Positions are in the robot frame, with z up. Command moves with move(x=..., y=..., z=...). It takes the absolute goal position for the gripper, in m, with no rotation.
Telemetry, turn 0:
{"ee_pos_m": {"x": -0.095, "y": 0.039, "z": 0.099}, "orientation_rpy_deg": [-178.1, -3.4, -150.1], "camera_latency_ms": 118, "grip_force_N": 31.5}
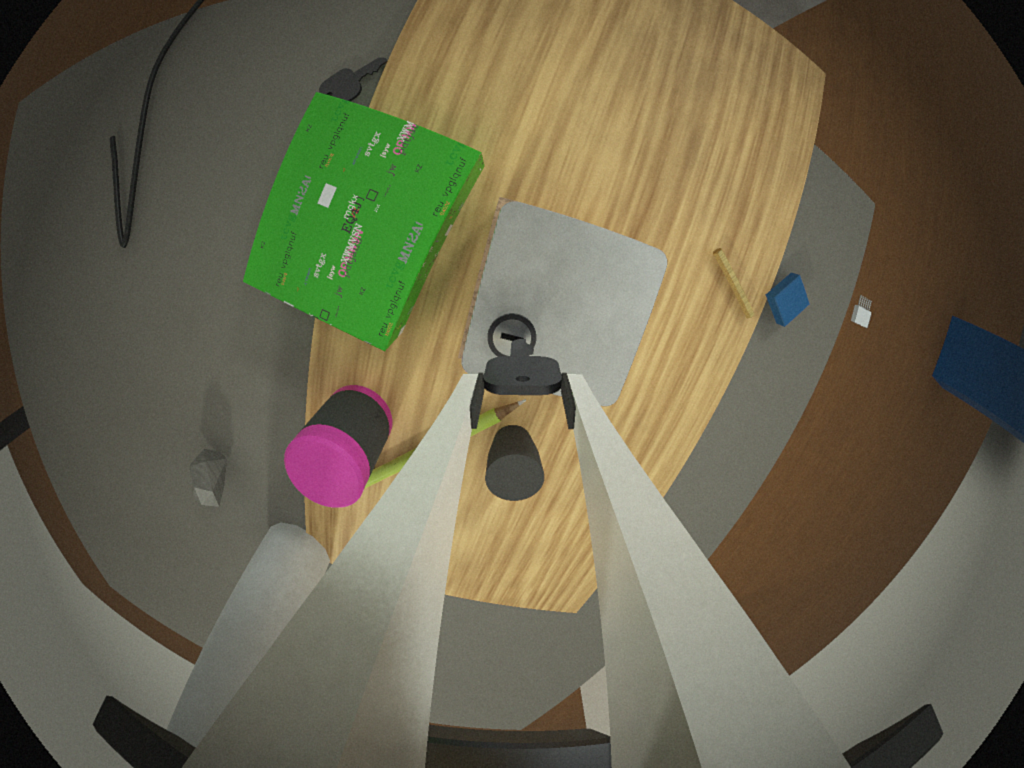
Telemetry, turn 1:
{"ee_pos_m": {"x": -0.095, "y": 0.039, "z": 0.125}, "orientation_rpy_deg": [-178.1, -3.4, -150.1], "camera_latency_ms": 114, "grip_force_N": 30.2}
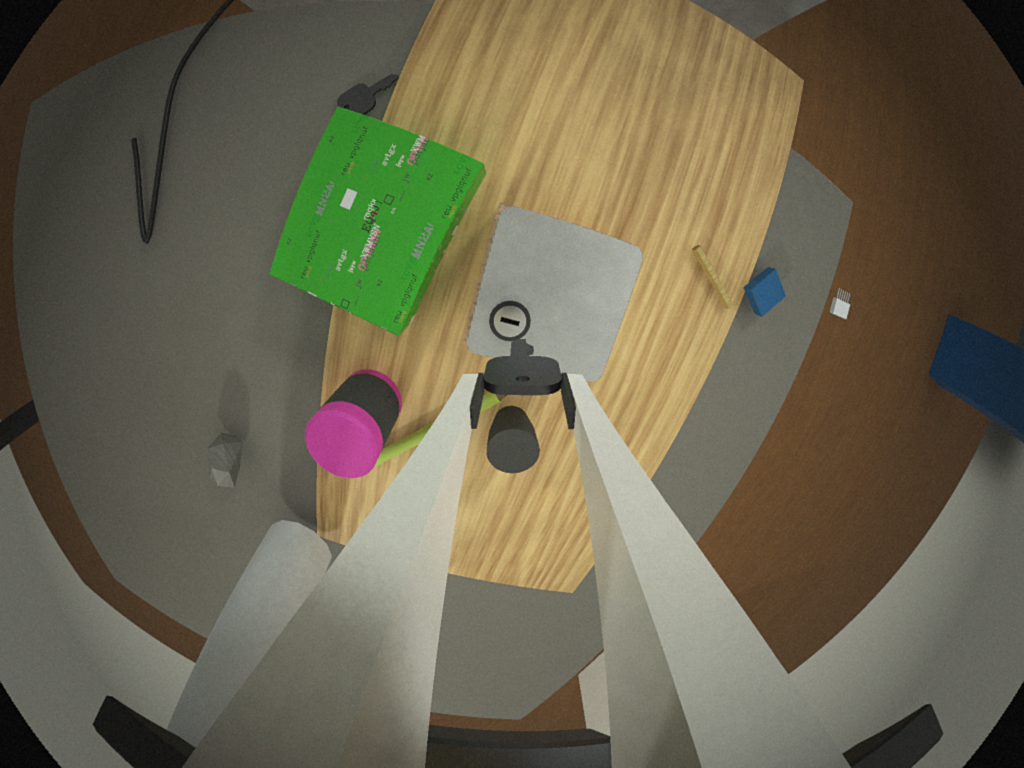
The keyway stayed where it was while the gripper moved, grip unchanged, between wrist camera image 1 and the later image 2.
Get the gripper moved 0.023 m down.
move(x=-0.095, y=0.039, z=0.102)

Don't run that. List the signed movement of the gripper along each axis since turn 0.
{"x": 0.000, "y": 0.000, "z": 0.026}
